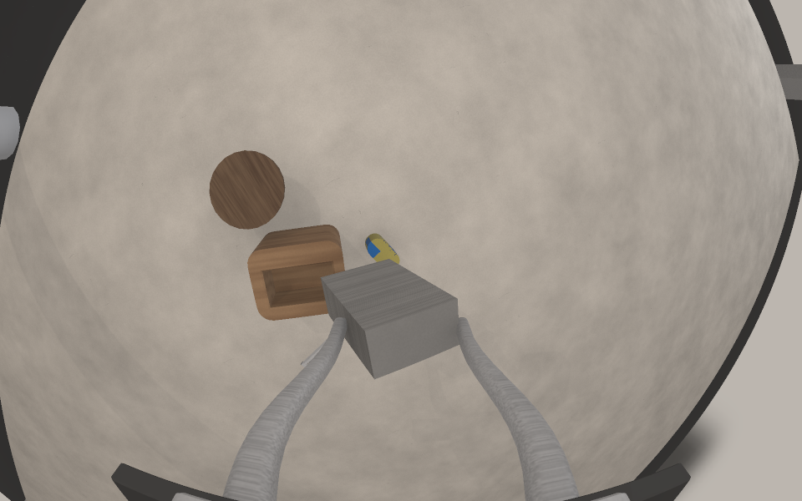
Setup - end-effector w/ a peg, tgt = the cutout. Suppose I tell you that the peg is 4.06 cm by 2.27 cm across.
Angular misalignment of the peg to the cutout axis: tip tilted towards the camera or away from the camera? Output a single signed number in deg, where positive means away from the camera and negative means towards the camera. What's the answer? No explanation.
2
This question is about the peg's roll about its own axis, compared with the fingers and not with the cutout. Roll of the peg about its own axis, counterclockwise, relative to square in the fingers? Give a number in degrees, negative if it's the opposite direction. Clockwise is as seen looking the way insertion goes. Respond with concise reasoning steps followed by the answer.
Across its tip, its midline runs from x=324, y=296 to x=391, y=277
Square in the fingers, that would run from x=324, y=292 to x=392, y=281
So it's rolled about 7° counterclockwise
Answer: 7
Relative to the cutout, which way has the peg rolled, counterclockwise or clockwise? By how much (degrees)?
3° counterclockwise
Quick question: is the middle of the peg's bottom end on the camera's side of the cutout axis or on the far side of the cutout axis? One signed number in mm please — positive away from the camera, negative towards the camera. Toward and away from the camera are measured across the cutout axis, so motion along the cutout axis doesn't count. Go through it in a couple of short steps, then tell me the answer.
Tip at x=359, y=286, cutout at x=299, y=286
Gap along the axis ≈ 7.9 mm
Pushed straight in, it lands at x=357, y=281
Its miss has a component of 3.4 px towards the camera
Scale that way ≈ 1.62 px/mm
Offset = 3.4 / 1.62 = 2.1 mm
Answer: -2.1
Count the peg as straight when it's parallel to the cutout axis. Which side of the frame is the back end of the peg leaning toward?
Right
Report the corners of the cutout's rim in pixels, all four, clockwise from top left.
x=262, y=272, x=331, y=262, x=337, y=299, x=270, y=308
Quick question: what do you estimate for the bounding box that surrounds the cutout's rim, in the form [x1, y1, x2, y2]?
[262, 262, 337, 308]
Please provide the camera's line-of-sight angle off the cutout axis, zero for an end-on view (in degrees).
22
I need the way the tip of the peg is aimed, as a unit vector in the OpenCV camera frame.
[-0.45, -0.23, 0.86]
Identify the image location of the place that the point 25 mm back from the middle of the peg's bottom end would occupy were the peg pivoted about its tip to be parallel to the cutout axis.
x=363, y=305
